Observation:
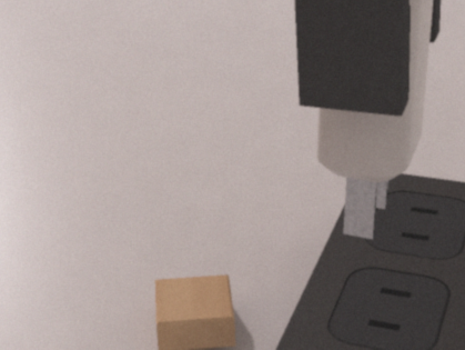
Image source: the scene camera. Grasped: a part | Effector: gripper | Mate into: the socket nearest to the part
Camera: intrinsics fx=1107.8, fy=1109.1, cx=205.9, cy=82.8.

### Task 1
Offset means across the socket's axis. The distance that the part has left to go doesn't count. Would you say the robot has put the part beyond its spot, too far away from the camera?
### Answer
No
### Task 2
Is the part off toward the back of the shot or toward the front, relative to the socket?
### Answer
Toward the front
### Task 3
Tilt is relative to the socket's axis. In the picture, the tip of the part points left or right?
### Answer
left
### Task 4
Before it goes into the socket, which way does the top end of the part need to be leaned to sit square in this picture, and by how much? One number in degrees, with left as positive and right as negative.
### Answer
2°
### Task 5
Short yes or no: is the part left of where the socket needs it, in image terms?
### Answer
Yes
